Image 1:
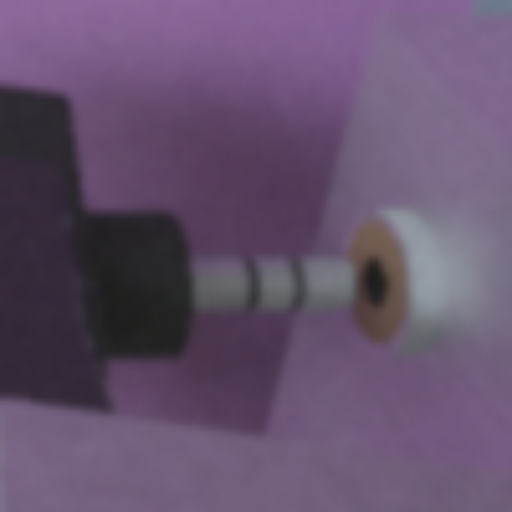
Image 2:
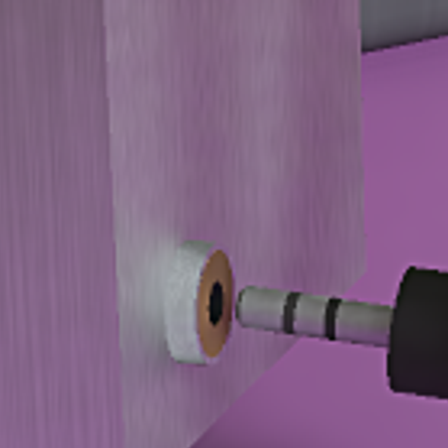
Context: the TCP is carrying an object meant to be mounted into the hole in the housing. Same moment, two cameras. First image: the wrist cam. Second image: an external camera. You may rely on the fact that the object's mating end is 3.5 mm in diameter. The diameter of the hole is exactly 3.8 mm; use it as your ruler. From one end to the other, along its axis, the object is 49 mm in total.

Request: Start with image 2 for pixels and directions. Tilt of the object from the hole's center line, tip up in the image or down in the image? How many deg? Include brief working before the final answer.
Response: Tip at [239, 305]
10 mm back along its center line: [355, 322]
If it were straight, that would be at [353, 313]
The difference has a component of 8.4 px down in the image
At about 12.19 px/mm, that's 8.4 / 12.19 = 0.7 mm
Its back end leans asin(0.7 / 10) = 4° that way, so its tip points up in the image
Final answer: 4° up

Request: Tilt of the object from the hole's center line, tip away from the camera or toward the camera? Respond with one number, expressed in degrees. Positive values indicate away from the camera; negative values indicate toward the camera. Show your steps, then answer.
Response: If it were straight, the object would be seen about 71° from end-on
It's seen about 76° from end-on
Its back end leans 76 - 71 = 5° away from the camera, so its tip points toward the camera
Final answer: -5

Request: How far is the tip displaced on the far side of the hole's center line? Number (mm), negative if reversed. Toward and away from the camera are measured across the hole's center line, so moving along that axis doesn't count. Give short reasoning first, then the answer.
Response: Image 2: tip at [239, 305], hole at [215, 303]
Image 1: tip at [350, 283], hole at [375, 282]
Let g be the gap along the axis, d the offset away from image 2's camera, and s the offset downward in image 2
s ≈ 0.0 mm
In image 2 it looks 2.0 mm out along the axis: 0.95 g + 0.32 d = 2.0
In image 1 it looks 0.1 mm across the axis (down is positive): 0.58 d - 0.82 s = 0.1
Solving: g = 2.0 mm, d = 0.2 mm
Final answer: 0.2

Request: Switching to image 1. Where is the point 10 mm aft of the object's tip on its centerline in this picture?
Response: [222, 284]

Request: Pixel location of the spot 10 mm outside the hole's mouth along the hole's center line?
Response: [254, 284]

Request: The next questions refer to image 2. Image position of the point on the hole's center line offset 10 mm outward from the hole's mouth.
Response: [329, 312]

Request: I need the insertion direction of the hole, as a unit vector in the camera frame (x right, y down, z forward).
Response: [-0.94, -0.08, 0.34]

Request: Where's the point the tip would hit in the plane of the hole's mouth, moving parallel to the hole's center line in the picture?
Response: [215, 303]

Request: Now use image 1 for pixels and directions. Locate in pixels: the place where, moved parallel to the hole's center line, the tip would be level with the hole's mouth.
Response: [375, 283]

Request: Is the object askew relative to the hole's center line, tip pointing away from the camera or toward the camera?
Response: Toward
